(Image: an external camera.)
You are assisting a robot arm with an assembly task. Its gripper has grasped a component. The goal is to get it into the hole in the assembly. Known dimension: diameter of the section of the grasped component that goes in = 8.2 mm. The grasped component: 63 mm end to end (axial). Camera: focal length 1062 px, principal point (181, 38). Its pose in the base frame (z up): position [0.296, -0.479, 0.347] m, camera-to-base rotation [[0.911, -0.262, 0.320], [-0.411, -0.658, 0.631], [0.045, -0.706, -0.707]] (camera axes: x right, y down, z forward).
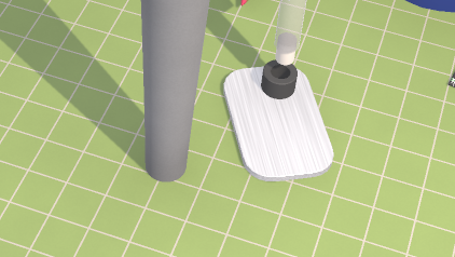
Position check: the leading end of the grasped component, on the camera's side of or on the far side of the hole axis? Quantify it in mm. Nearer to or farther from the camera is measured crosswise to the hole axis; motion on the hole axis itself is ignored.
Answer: 1.3 mm to the far side

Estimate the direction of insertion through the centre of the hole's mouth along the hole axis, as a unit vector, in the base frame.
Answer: [0.00, 0.00, -1.00]

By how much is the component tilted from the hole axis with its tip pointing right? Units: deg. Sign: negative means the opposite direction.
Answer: 1

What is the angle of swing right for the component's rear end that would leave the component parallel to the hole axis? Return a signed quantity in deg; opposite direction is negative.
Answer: 1

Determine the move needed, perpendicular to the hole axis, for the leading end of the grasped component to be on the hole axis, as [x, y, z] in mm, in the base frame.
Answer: [-1.5, -0.6, 0.0]
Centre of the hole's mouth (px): (280, 71)
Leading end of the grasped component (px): (284, 58)
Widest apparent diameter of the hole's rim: 19 px
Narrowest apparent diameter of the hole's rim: 14 px
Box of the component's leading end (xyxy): [275, 52, 293, 65]
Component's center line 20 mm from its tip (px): (289, 25)
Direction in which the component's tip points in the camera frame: [-0.03, 0.70, 0.71]
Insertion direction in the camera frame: [-0.05, 0.71, 0.71]
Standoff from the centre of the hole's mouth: 6.8 mm
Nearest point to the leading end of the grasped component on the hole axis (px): (282, 60)
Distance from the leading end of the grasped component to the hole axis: 1.6 mm
